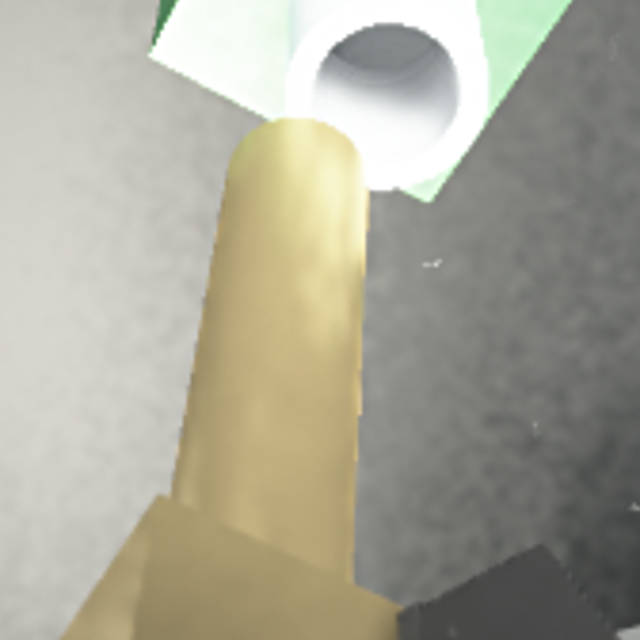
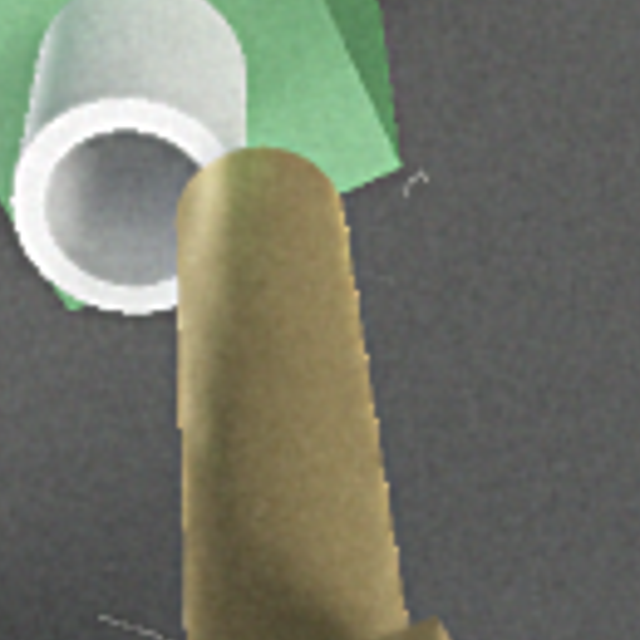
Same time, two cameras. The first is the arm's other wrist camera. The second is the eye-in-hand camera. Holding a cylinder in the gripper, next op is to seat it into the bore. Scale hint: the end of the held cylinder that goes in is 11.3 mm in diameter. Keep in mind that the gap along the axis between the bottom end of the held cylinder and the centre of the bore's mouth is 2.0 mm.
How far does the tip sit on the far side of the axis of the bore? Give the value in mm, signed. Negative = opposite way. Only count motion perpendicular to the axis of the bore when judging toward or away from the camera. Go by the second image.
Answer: -1.4

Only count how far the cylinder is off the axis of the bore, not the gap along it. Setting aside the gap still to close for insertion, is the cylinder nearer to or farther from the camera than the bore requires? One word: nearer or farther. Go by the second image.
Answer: nearer

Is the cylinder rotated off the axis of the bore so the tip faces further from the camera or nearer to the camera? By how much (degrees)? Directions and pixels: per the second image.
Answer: nearer, 0.8 degrees

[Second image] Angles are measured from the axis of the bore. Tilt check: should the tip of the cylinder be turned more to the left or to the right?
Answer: right

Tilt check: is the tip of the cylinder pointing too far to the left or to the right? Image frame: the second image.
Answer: left
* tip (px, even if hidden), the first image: [298, 174]
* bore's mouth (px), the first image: [386, 96]
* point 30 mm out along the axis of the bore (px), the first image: [400, 302]
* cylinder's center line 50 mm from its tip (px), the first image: [251, 602]
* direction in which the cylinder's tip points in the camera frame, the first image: [0.09, -0.68, 0.73]
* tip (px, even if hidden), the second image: [259, 215]
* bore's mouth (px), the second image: [130, 210]
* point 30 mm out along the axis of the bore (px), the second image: [105, 465]
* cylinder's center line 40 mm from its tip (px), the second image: [293, 598]
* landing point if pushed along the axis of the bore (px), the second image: [259, 200]
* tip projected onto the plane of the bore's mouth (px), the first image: [298, 162]
